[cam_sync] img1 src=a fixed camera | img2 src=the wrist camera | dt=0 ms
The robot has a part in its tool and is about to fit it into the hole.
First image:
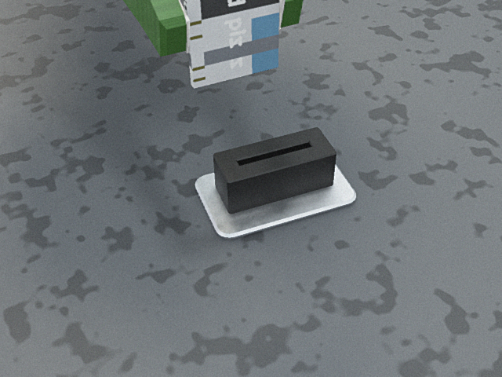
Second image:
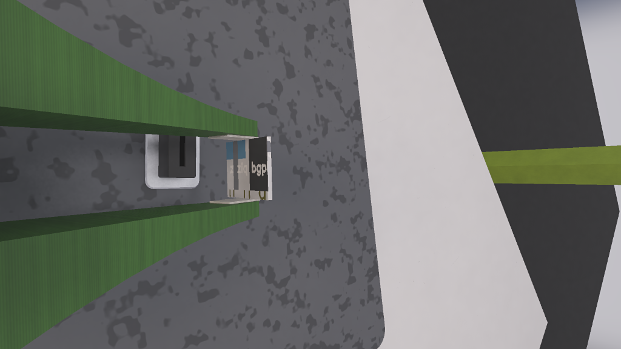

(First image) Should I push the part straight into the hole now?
Not yet. Twist the part 2° clockwise, as seen from its rear end. Move the part 11.2 mm right and 11.1 mm away from the camera. Then guide it straight in.
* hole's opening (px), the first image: [274, 152]
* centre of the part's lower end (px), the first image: [235, 76]
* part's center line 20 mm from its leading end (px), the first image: [233, 7]
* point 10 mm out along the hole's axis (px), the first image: [275, 127]
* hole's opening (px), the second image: [182, 141]
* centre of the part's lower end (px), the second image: [228, 169]
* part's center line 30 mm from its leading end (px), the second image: [266, 168]
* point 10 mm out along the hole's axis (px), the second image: [190, 140]
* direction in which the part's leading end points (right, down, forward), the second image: [-0.64, 0.01, 0.77]
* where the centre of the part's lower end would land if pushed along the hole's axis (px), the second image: [194, 170]
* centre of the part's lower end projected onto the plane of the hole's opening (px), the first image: [238, 177]

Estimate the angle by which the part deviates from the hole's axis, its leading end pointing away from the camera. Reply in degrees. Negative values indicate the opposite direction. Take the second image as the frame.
0
